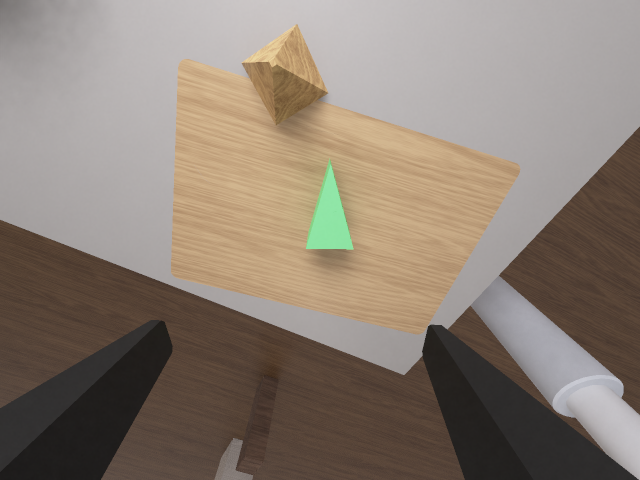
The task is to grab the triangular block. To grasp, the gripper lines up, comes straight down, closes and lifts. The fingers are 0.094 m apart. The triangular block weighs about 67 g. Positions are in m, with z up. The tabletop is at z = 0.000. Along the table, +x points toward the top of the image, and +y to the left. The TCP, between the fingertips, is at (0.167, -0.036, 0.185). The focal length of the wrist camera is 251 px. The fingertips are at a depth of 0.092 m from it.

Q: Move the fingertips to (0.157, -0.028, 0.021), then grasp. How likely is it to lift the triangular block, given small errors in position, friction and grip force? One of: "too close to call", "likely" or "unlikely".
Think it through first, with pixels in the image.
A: Open fingertips: (258, 215) and (354, 216)
Their height above the table: 0.021 m
Way in: clear.
The fingers overlap it by 0.022 m from their tips.
Width at the pads: 0.038 m
Once gripped, the pads press on it about 15° from head-on.
Weight: about 67 g
Center of mass: (329, 215), 0.001 m horizontally from the middle of where it's gripped
The pads can hold that.
Answer: likely

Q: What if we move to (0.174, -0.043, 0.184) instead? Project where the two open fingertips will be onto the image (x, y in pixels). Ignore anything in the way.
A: (182, 318) and (448, 322)

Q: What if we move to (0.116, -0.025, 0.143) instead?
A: (211, 345) and (366, 347)
